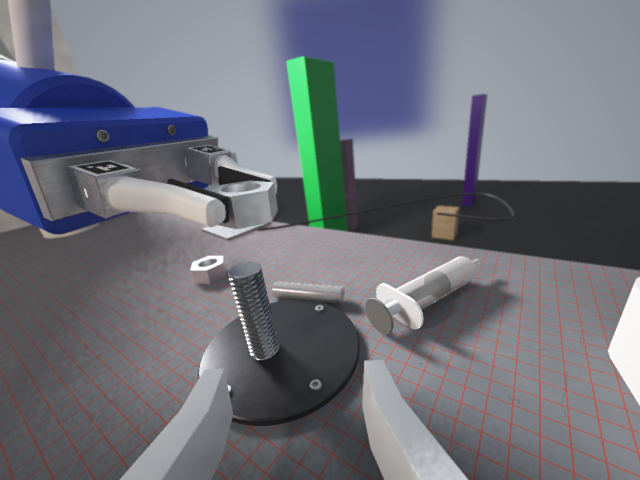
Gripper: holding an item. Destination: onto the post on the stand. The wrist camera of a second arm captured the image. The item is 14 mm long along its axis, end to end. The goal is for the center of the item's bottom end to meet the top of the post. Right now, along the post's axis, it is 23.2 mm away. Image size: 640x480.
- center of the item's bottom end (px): (246,217)
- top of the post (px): (244,268)
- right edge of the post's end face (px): (259,264)
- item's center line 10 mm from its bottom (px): (242,195)
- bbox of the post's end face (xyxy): [228, 261, 259, 276]
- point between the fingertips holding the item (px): (250,200)
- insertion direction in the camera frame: [0.11, 0.91, 0.41]
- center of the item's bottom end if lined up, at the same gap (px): (232,221)
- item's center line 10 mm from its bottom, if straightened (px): (241,195)

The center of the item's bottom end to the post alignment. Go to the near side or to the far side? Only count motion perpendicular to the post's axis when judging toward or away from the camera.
near side

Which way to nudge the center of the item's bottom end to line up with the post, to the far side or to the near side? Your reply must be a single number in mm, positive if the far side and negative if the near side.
-2.3

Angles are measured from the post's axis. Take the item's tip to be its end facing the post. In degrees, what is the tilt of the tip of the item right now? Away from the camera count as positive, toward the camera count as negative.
+2°

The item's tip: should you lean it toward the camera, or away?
toward

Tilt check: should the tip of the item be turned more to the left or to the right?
right
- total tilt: 3°
